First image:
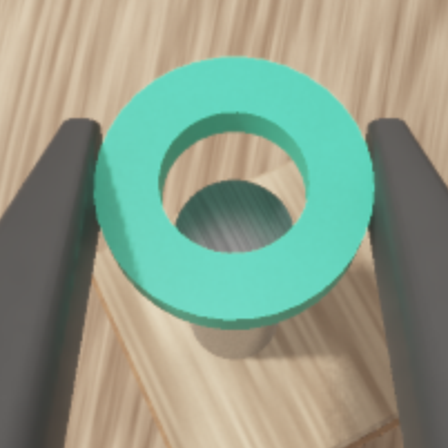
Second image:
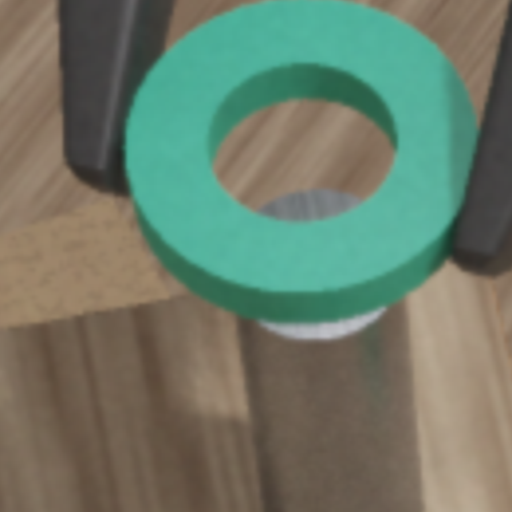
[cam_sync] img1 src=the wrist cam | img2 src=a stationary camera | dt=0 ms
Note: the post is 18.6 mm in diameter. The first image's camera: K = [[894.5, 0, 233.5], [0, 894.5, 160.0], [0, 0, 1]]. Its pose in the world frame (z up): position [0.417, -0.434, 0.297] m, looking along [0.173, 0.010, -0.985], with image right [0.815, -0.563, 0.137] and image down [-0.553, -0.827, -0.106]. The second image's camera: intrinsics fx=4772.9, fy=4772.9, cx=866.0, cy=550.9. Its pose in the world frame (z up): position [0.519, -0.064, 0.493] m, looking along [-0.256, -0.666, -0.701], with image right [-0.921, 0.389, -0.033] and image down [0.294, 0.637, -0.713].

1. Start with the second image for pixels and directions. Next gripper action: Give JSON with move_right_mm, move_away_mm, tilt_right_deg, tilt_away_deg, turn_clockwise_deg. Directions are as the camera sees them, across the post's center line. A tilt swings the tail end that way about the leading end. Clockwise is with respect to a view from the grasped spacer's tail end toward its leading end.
{"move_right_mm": 0.1, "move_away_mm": 0.1, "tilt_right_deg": -1, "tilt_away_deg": 0, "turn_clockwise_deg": 0}
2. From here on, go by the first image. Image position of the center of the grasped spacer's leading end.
[234, 197]
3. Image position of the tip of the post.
[234, 236]
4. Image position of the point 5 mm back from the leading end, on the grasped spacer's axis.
[233, 185]
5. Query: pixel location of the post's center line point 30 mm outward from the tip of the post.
[234, 162]
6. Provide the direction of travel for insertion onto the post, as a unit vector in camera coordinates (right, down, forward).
[0.00, 0.38, 0.93]
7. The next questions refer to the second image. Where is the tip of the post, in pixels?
[316, 263]
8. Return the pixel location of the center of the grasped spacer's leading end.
[305, 177]
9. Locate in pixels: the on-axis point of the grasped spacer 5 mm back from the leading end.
[303, 151]
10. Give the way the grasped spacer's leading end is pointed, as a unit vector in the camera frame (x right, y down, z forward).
[-0.05, 0.47, 0.88]
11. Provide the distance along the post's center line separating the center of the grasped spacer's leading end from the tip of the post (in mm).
17.0 mm
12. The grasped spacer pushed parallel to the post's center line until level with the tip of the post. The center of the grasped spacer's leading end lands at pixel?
[315, 264]
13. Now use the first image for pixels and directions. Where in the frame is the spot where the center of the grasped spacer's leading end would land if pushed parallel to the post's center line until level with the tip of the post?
[234, 235]
